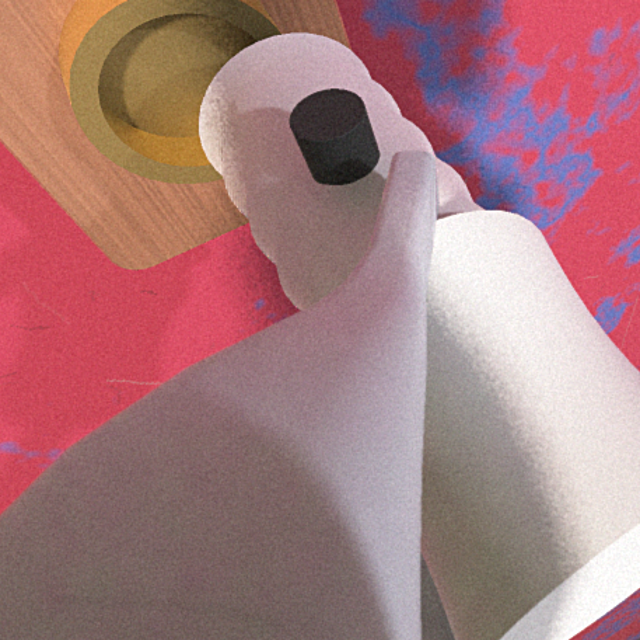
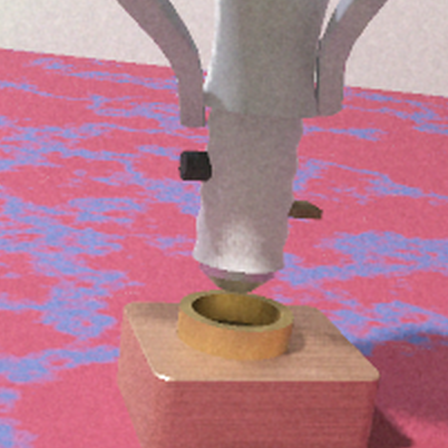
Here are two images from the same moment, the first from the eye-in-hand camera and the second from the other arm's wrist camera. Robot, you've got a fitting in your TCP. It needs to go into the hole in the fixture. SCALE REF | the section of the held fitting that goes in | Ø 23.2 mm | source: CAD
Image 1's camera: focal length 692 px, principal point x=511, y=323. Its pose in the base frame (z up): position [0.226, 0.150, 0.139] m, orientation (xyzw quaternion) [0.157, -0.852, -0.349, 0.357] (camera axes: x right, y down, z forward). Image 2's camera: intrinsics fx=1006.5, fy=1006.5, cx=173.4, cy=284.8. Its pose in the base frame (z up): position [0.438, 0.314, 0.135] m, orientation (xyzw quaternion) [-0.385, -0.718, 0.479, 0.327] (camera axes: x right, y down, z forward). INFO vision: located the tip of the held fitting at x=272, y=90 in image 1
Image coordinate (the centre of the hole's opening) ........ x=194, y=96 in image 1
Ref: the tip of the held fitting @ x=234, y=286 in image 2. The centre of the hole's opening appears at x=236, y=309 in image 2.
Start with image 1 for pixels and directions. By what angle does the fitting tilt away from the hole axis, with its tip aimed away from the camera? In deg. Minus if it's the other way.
-1

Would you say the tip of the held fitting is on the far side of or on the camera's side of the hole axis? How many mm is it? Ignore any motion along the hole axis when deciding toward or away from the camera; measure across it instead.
3 mm to the far side

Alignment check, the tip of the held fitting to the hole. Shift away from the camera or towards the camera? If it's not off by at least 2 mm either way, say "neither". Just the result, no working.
towards

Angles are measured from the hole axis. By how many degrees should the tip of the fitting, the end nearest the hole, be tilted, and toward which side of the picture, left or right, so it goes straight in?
3° to the right

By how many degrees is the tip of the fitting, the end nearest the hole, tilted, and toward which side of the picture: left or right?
3° to the left

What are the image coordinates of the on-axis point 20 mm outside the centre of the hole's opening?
x=232, y=172

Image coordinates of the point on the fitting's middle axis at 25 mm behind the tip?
x=337, y=183

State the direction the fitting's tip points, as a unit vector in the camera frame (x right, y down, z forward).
[-0.54, -0.69, 0.48]

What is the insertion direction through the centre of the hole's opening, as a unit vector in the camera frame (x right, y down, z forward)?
[-0.50, -0.71, 0.50]

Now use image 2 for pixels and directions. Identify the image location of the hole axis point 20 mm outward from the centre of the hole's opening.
x=245, y=244

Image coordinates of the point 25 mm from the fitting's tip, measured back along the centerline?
x=245, y=206

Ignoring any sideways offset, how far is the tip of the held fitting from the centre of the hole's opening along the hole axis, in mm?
3 mm

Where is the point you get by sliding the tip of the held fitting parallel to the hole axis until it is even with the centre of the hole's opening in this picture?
x=233, y=296

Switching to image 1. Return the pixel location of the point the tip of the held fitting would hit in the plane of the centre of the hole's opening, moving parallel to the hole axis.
x=266, y=80

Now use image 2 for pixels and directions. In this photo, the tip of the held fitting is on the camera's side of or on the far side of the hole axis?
far side
